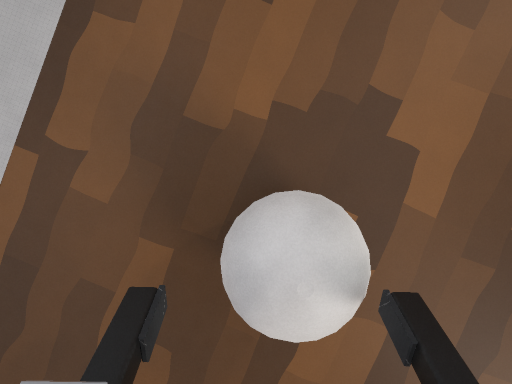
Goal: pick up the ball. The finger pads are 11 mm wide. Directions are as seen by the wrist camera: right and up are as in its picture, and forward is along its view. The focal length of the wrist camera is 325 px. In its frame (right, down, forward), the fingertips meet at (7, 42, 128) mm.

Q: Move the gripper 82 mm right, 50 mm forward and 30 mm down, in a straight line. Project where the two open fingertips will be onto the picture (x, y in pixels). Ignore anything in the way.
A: (343, 321) and (495, 324)

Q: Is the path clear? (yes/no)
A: no

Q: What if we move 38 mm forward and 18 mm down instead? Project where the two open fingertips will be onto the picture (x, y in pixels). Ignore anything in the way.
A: (187, 306) and (351, 309)

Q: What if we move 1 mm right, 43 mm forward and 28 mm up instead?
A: (190, 215) and (350, 219)
